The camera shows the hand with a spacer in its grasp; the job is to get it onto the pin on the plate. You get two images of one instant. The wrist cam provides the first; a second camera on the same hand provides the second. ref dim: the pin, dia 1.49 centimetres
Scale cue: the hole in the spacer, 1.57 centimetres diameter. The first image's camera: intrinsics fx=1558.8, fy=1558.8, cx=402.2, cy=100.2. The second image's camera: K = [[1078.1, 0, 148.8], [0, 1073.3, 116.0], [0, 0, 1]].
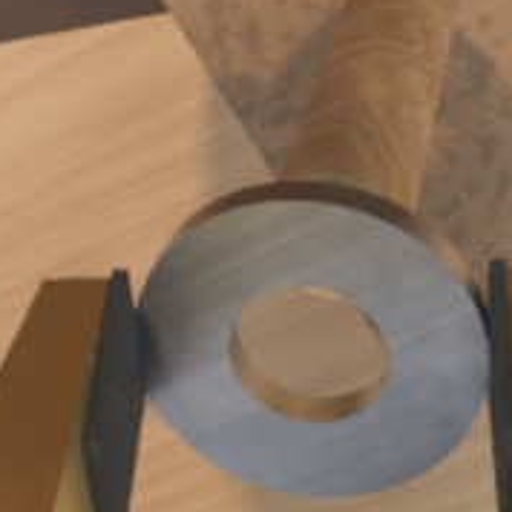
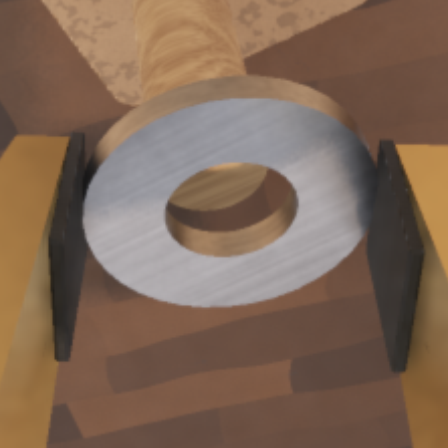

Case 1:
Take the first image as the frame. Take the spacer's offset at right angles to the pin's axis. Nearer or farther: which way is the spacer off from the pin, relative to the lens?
Farther
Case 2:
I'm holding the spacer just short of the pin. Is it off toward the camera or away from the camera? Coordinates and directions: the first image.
It's off away from the camera.
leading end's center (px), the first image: [316, 332]
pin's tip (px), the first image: [334, 236]
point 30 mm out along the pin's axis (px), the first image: [280, 422]
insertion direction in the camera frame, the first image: [0.11, -0.44, 0.89]
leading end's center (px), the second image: [226, 186]
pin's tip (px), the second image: [210, 170]
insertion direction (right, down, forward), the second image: [-0.08, -0.65, 0.75]
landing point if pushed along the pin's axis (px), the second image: [216, 137]
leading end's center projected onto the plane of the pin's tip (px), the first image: [330, 282]
